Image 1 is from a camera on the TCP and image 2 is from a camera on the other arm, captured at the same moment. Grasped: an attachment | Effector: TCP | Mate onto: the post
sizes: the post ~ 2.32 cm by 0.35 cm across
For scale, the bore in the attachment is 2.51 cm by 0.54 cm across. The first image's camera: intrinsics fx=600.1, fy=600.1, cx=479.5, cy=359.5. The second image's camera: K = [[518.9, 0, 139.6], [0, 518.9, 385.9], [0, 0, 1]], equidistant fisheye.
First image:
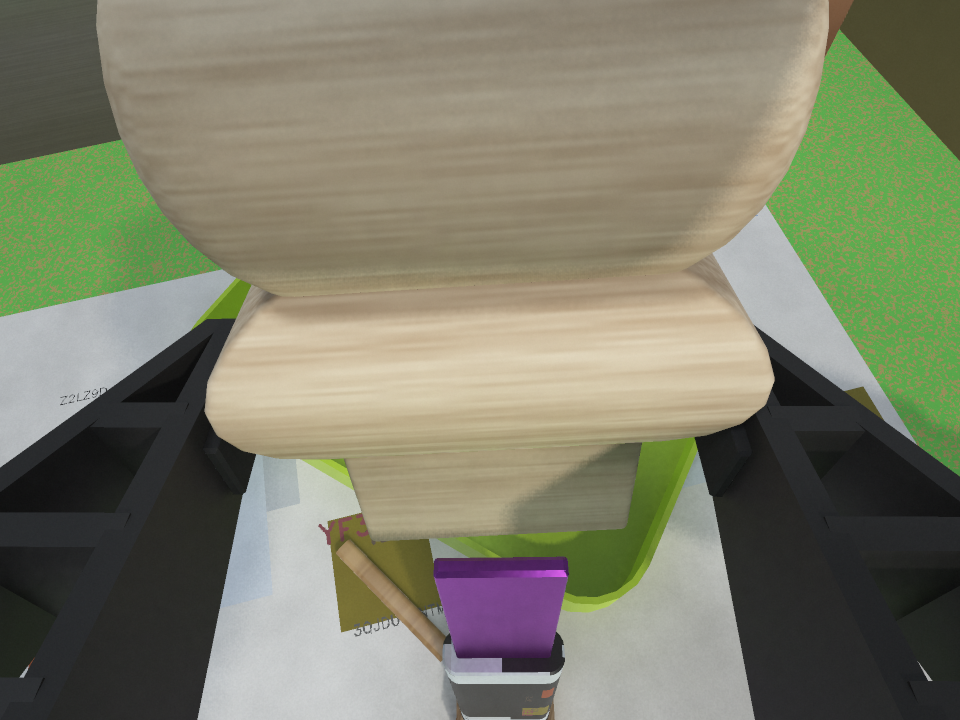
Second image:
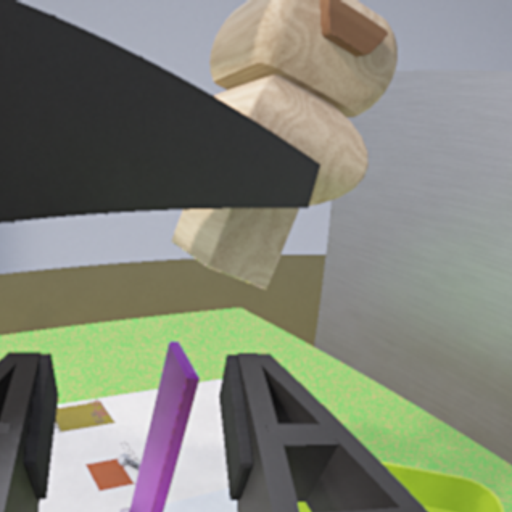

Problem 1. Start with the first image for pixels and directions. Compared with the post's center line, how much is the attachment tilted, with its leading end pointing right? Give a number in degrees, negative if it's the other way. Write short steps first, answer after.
Leading end at [495, 490]
50 mm back along its center line: [471, 144]
If it were straight, that would be at [484, 194]
The difference has a component of 12.7 px left
At about 12.27 px/mm, that's 12.7 / 12.27 = 1.0 mm
Its tail end leans asin(1.0 / 50) = 1° that way, so its leading end points right
Answer: 1
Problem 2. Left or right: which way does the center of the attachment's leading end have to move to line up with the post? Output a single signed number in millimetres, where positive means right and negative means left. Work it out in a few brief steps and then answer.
Leading end at [495, 490], post at [500, 565]
Gap along the axis ≈ 24.6 mm
Pushed straight on, it lands at [498, 554]
Its miss has a component of 2.0 px left
Scale that way ≈ 5.79 px/mm
Offset = 2.0 / 5.79 = 0.3 mm
Answer: 0.3
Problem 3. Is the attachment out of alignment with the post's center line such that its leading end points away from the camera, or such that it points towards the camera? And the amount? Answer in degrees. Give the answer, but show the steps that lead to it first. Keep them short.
If it were straight, the attachment would be seen about 26° from end-on
It's seen about 36° from end-on
Its tail end leans 36 - 26 = 10° away from the camera, so its leading end points towards the camera
Answer: 10 degrees towards
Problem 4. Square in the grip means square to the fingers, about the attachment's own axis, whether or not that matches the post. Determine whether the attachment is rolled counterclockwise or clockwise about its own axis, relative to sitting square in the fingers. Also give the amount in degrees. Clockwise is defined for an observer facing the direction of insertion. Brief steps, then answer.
Across its leading end, its midline runs from [375, 496] to [617, 483]
Square in the fingers, that would run from [375, 494] to [618, 486]
So it's rolled about 1° counterclockwise
Answer: 1 degree counterclockwise
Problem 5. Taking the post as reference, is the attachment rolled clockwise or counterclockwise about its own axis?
counterclockwise
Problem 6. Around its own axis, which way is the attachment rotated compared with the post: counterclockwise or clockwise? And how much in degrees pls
2 degrees counterclockwise
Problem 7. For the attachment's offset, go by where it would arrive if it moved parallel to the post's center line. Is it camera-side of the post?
No.
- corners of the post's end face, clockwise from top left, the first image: [437, 559], [564, 558], [565, 571], [436, 572]
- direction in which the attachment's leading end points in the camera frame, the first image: [0.06, 0.74, 0.67]
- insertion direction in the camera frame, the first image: [0.04, 0.62, 0.78]
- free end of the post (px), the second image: [183, 356]
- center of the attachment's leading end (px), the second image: [213, 262]
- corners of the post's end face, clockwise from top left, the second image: [171, 340], [179, 341], [198, 374], [189, 373]
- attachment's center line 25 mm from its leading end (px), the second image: [252, 166]
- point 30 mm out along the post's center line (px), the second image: [211, 239]
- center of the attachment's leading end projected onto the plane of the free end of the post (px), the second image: [190, 356]
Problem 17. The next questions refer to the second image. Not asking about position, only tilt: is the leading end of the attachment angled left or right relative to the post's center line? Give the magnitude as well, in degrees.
8 degrees left
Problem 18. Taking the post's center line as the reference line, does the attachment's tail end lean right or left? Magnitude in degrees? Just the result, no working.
8 degrees right
